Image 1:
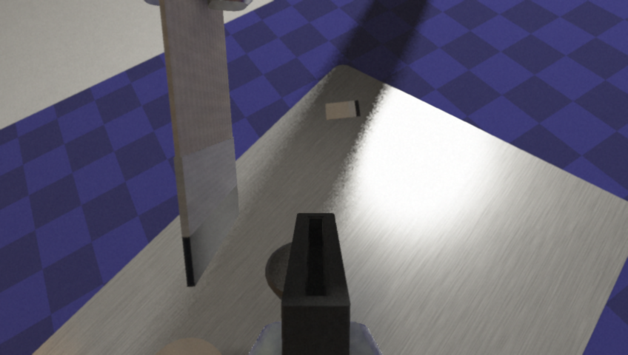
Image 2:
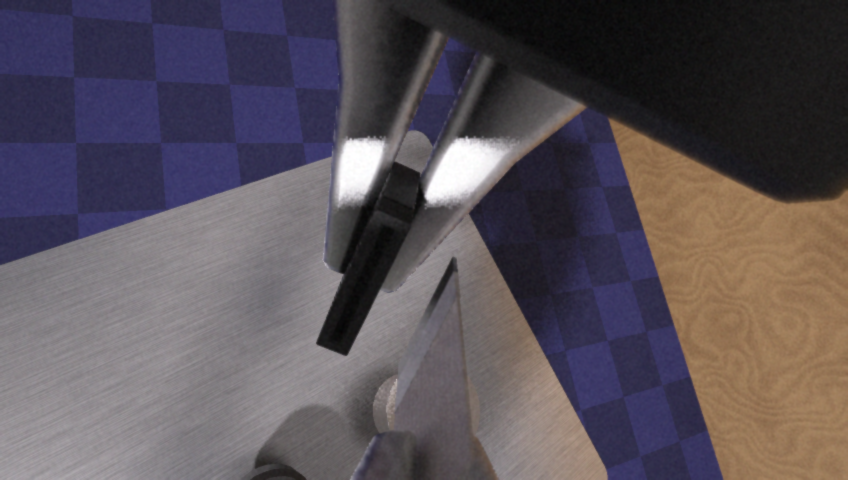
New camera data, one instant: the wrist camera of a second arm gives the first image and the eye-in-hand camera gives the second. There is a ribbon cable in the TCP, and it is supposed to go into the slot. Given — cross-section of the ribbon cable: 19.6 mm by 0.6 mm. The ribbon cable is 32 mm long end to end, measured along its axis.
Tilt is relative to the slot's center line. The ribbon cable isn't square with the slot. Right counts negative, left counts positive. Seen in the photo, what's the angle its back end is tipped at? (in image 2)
-2°
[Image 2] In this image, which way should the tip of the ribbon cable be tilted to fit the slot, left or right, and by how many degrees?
Right, 2 degrees
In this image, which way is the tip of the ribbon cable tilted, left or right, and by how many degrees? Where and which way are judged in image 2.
Left, 2 degrees
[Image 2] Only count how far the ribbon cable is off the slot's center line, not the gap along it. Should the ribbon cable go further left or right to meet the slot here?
left
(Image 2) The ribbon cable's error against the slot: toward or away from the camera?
Away
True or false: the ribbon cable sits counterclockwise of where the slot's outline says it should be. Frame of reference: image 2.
True.
